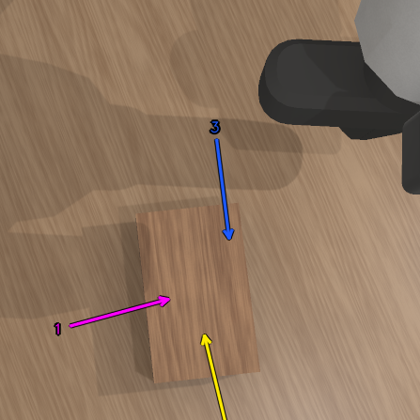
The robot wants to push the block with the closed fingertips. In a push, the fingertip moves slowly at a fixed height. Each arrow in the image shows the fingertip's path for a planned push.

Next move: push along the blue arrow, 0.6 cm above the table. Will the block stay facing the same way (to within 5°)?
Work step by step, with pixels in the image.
The push goes from (216, 139) to (229, 238).
In the image, it goes mostly down.
The center of mass is at (195, 293).
The push's line passes right of the center of mass.
Pushing down, right of the center of mass, turns it clockwise.
Answer: No.
